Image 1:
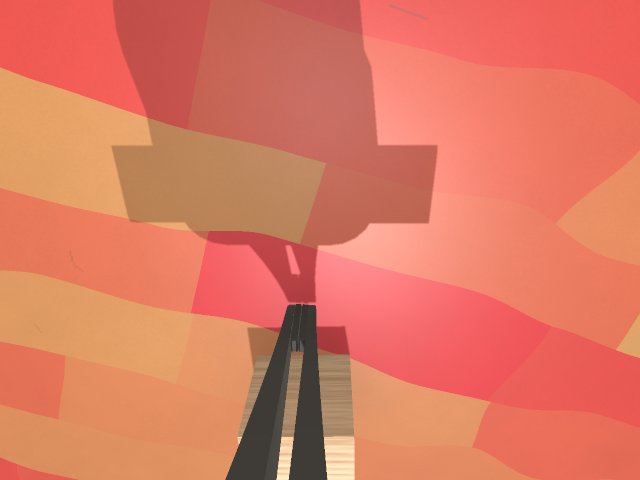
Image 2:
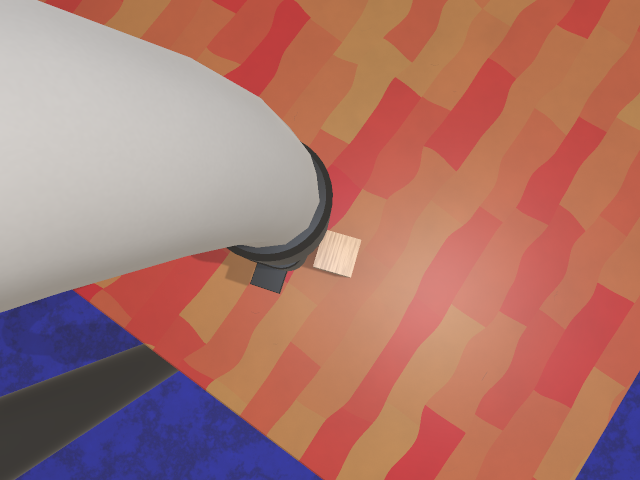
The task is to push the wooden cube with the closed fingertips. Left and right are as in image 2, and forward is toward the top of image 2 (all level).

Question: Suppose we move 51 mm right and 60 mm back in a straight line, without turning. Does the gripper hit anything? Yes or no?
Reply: Yes
